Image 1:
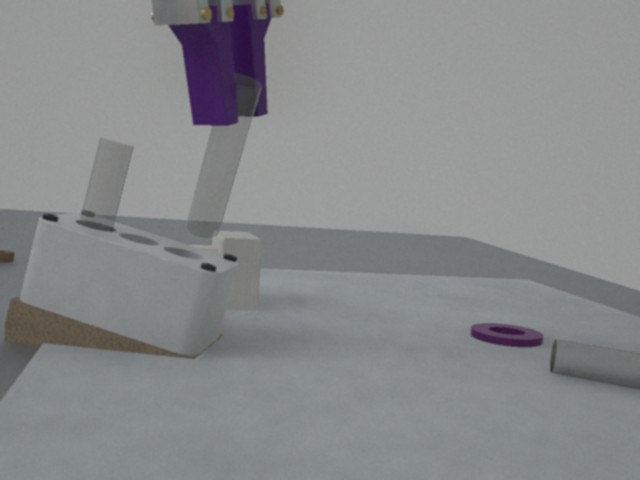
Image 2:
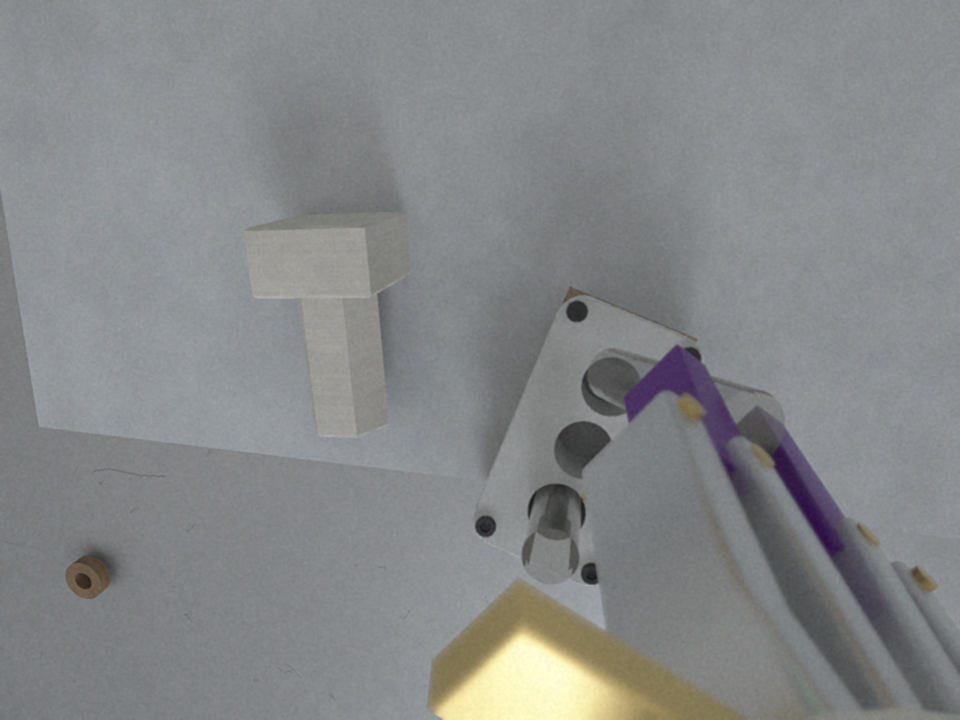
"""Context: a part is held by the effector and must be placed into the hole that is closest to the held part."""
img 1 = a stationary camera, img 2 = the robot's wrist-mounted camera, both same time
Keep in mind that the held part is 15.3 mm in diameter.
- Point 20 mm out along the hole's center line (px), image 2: [613, 396]
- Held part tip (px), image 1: [202, 229]
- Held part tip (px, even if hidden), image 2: [611, 373]
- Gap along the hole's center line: 12.3 mm
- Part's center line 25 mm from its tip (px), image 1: [215, 181]
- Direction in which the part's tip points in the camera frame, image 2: [-0.21, -0.13, 0.97]
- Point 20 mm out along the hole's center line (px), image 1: [194, 210]
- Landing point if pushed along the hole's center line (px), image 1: [195, 255]
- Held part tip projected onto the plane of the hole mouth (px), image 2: [609, 369]
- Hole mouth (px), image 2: [611, 387]
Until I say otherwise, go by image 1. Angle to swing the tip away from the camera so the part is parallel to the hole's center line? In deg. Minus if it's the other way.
-20
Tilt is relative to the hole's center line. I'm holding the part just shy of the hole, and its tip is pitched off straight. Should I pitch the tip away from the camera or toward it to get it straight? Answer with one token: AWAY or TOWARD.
TOWARD
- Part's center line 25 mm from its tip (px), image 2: [647, 387]
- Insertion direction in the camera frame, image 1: [-0.28, 0.95, 0.11]
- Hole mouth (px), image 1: [183, 253]
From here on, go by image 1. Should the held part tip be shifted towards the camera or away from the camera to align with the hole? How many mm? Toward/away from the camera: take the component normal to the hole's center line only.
1.2 mm towards
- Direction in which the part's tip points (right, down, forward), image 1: [-0.30, 0.84, 0.45]
